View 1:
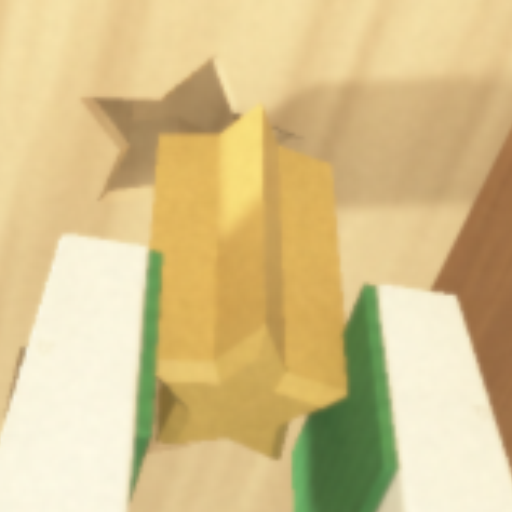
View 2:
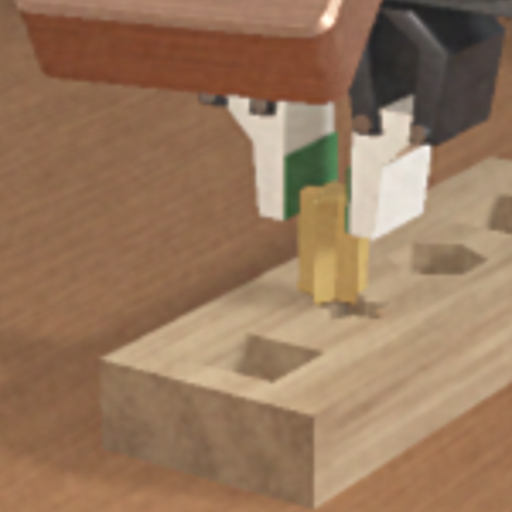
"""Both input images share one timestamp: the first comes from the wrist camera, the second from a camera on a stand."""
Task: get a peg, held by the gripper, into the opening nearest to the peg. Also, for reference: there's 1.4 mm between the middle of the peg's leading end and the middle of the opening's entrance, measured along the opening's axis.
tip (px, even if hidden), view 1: (239, 161)
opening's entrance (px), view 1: (187, 147)
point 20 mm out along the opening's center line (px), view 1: (179, 306)
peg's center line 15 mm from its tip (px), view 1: (239, 278)
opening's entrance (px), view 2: (352, 305)
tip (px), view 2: (333, 297)
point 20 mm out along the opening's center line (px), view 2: (354, 230)
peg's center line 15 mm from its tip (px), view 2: (334, 241)
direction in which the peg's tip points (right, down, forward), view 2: [0.00, 0.90, 0.44]
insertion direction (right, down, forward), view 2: [0.01, 0.90, 0.44]
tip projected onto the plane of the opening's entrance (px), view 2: (332, 302)
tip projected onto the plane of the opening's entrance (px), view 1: (239, 151)

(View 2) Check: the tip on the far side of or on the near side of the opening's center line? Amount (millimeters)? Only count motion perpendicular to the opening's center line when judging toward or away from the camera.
2 mm to the far side

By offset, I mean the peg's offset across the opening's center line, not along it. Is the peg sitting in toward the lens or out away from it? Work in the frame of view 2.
out
